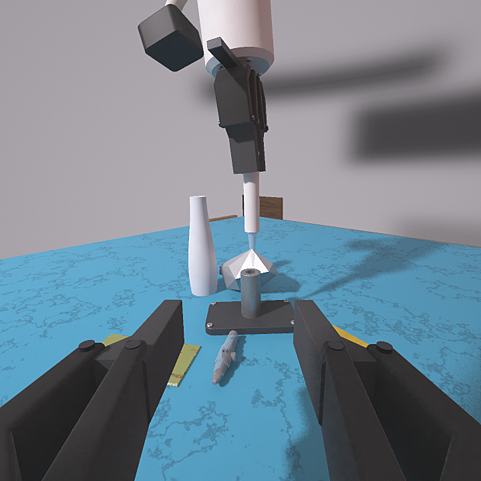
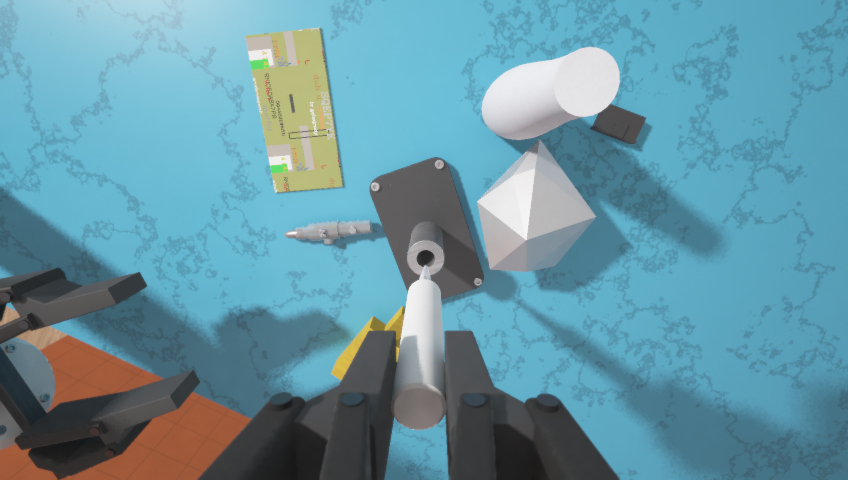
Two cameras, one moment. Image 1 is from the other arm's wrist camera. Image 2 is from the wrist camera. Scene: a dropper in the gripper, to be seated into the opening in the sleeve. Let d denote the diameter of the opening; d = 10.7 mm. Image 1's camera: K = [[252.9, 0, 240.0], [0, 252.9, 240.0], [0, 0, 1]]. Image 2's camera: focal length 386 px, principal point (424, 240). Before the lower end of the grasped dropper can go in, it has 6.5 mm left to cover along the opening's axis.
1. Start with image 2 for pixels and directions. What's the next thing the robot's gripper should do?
Move the dropper 2.6 mm towards the camera. Then push it straight in.
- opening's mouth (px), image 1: (250, 271)
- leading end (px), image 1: (252, 266)
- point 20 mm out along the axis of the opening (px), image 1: (250, 254)
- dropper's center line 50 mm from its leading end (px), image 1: (252, 220)
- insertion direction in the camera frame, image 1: [0.03, 0.97, 0.26]
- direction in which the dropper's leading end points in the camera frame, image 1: [0.03, 0.97, 0.26]
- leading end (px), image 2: (425, 266)
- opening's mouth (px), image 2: (425, 258)
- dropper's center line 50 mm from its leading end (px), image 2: (423, 305)
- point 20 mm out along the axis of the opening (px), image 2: (425, 270)
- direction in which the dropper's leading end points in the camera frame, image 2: [0.02, -0.27, 0.96]
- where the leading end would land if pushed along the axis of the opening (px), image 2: (426, 263)
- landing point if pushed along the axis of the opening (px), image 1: (252, 272)
